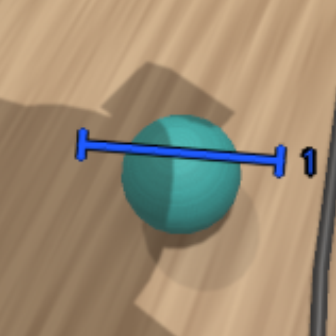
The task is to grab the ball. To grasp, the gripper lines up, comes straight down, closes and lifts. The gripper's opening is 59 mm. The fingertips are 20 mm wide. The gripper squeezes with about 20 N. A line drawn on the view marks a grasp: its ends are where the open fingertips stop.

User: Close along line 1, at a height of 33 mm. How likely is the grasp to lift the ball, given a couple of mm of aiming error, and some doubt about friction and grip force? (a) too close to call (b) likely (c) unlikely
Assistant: c
